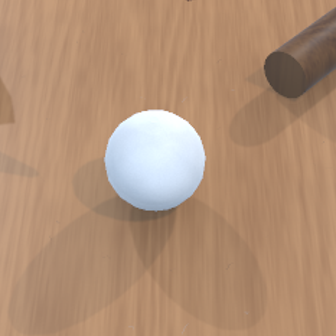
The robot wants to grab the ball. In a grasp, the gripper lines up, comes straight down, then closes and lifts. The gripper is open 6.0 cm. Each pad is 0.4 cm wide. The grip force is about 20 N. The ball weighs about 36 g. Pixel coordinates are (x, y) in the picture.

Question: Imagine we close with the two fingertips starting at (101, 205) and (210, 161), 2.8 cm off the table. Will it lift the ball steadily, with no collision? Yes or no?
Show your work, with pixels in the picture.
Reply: Way in: clear.
The fingers overlap it by 1.3 cm from their tips.
They only catch its edge, so the first finger pushes it aside.
Answer: No
